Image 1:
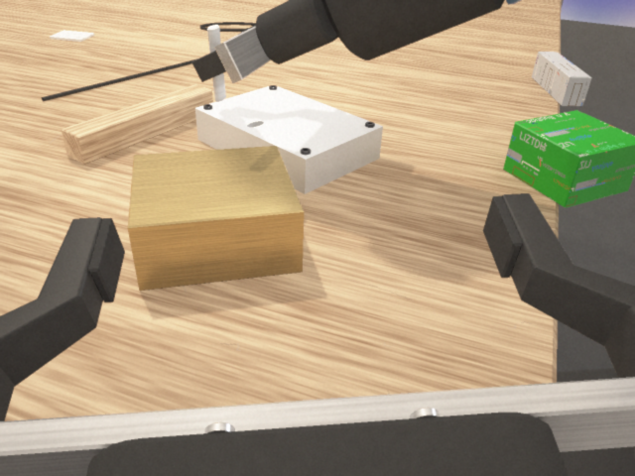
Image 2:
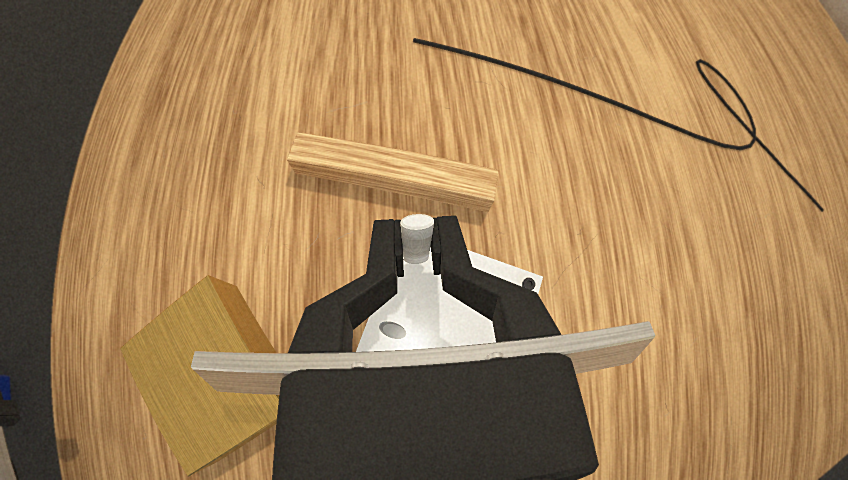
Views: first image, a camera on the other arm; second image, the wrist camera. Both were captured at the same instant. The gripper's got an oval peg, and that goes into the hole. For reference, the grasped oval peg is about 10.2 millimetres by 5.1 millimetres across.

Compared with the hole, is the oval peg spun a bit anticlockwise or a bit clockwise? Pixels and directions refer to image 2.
anticlockwise
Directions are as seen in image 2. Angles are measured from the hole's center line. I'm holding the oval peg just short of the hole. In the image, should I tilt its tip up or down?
Up
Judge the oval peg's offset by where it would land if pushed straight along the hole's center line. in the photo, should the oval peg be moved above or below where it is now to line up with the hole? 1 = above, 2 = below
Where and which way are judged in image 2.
2
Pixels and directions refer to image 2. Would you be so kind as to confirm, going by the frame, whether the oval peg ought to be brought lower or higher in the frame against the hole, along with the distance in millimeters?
Lower, 28.7 mm
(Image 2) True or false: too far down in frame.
False
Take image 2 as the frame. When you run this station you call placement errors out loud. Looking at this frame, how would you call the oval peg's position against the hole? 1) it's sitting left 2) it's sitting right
2
